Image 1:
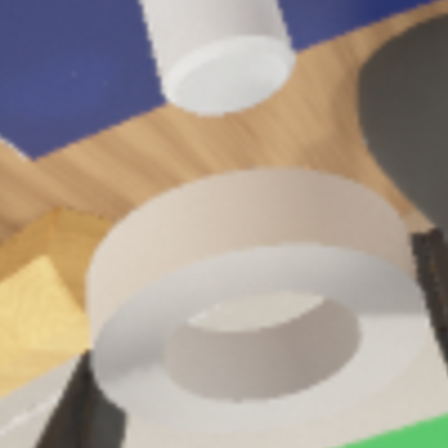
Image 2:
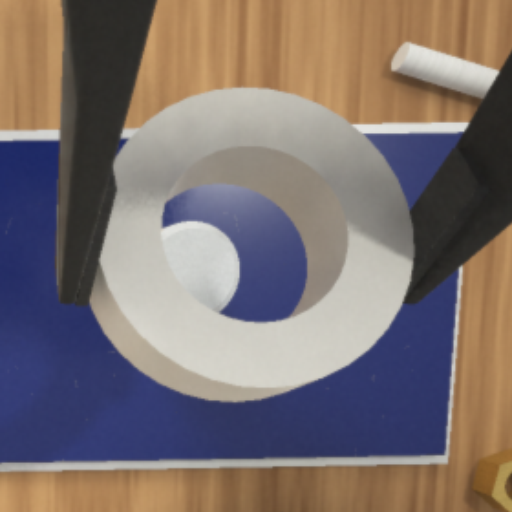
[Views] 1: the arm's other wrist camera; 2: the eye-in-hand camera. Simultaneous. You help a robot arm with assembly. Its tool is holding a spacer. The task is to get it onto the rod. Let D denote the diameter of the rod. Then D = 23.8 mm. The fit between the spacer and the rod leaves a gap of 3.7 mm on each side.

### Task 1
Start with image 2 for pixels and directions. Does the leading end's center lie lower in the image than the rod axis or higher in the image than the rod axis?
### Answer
higher
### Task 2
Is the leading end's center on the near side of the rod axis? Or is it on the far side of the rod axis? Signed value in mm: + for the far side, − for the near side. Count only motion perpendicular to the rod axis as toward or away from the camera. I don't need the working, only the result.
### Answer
-5.7
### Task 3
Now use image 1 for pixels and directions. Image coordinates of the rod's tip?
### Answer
(231, 83)
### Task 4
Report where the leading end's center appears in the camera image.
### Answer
(250, 277)
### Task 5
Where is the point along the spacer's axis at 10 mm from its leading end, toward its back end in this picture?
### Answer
(259, 328)
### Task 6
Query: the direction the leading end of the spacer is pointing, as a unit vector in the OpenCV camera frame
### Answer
[-0.15, -0.82, 0.55]
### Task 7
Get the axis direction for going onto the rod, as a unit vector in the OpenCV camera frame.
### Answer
[-0.25, -0.92, 0.29]
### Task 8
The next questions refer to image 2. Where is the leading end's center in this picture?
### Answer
(223, 262)
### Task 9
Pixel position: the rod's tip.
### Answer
(192, 272)
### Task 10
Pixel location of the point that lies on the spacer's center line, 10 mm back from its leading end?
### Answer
(244, 242)
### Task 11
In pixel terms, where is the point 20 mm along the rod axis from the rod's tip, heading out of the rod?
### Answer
(223, 268)
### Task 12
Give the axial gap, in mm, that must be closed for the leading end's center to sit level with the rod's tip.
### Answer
35.4 mm
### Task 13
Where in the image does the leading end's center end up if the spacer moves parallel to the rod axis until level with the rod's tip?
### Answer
(167, 270)
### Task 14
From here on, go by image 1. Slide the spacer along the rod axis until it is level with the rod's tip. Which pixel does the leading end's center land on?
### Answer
(200, 94)
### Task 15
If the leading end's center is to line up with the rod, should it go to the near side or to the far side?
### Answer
near side
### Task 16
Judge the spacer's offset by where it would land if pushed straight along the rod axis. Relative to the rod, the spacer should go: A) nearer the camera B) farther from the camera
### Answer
A
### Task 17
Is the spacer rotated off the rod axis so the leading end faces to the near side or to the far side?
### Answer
far side
